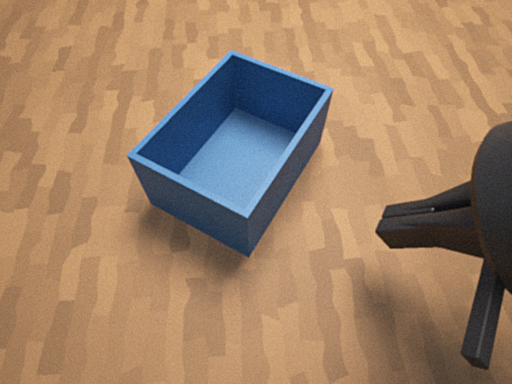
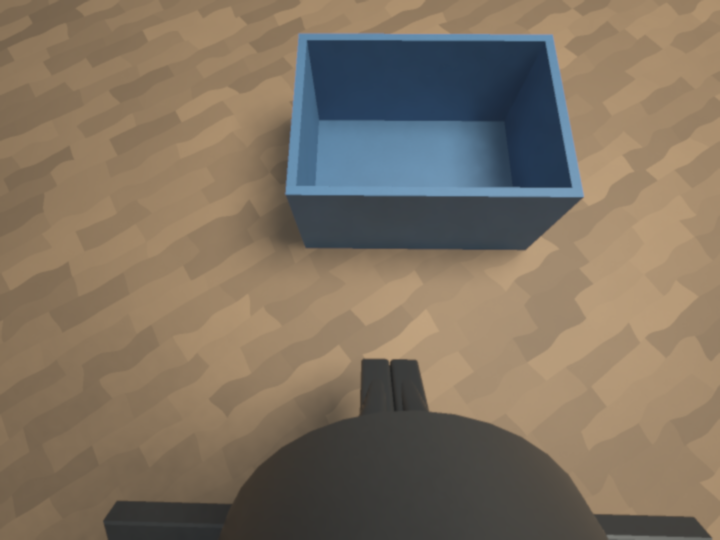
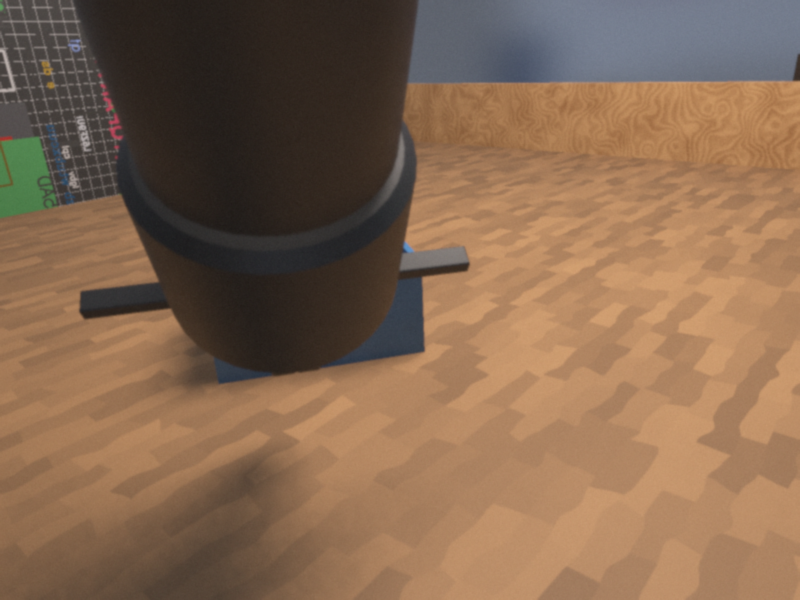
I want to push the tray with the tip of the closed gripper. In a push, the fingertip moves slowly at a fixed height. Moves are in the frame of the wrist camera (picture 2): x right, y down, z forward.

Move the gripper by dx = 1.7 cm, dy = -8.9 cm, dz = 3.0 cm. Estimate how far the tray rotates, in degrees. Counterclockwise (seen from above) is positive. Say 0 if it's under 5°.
0

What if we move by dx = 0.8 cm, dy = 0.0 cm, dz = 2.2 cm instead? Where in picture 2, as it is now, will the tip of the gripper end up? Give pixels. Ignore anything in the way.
(403, 363)

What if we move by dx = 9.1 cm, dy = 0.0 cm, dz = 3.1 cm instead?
(582, 358)

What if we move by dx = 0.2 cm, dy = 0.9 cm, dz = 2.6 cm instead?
(387, 381)
